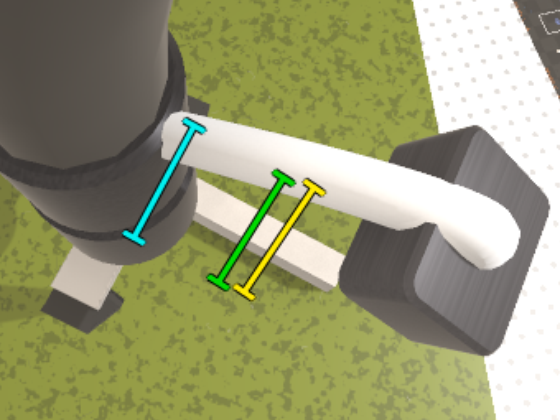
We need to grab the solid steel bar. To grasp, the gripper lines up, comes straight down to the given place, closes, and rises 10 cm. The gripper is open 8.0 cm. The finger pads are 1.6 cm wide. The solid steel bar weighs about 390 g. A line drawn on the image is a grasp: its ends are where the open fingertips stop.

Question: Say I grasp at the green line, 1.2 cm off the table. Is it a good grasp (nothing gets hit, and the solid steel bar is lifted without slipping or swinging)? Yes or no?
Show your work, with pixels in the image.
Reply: Open fingertips: (218, 282) and (283, 177)
Way in: clear.
The fingers overlap it by 0.8 cm from their tips.
Width at the pads: 2.0 cm
Once gripped, the pads press on it head-on.
Weight: about 390 g
Center of mass: (250, 229), 0.1 cm horizontally from the middle of where it's gripped
The pads can hold that.
Answer: Yes
